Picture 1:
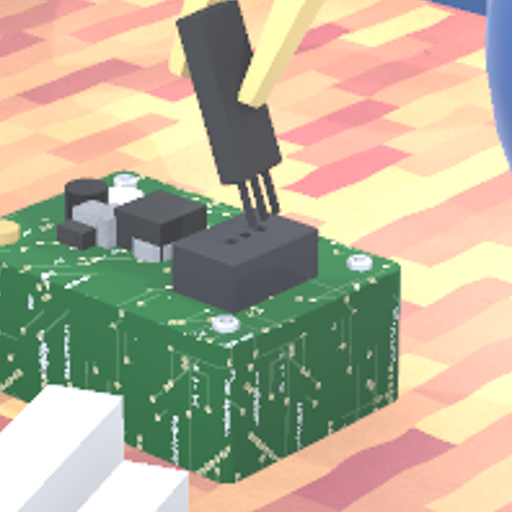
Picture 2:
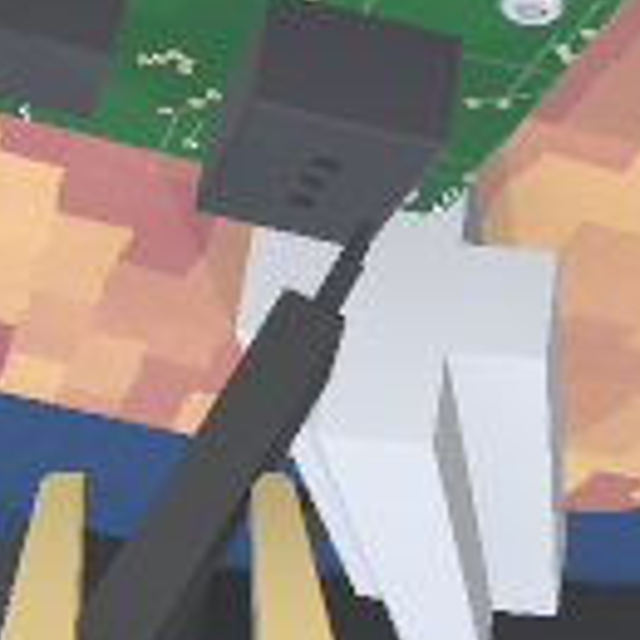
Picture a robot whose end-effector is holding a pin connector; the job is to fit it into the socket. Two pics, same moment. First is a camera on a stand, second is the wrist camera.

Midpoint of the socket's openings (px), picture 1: (245,234)
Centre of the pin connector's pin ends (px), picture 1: (265,219)
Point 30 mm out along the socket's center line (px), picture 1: (246,53)
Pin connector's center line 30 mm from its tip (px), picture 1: (213,35)
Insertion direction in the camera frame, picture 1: [0.00, 0.96, 0.29]
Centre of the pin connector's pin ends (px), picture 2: (362,244)
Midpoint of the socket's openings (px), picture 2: (312,183)
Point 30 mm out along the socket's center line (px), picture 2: (237,610)
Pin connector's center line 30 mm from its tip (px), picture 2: (133,618)
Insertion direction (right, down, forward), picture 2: [0.19, -0.83, 0.52]
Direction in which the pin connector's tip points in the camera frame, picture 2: [0.52, -0.71, 0.48]
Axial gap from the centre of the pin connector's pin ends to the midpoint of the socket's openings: 0.0036 m
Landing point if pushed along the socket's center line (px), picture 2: (369,197)
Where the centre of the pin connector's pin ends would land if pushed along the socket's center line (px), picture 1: (265,241)
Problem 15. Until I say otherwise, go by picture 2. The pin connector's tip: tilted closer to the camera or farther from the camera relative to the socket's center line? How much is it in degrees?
Farther, 3°
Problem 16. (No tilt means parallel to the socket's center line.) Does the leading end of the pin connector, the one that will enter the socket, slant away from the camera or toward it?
away
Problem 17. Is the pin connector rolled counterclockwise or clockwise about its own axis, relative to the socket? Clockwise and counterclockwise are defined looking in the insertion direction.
Counterclockwise
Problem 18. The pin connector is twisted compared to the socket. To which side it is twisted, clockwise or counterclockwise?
Counterclockwise
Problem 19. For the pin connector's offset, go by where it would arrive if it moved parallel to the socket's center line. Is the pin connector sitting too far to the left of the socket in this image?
No
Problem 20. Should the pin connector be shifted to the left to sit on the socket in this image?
Yes
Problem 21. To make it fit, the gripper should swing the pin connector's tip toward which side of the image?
Left
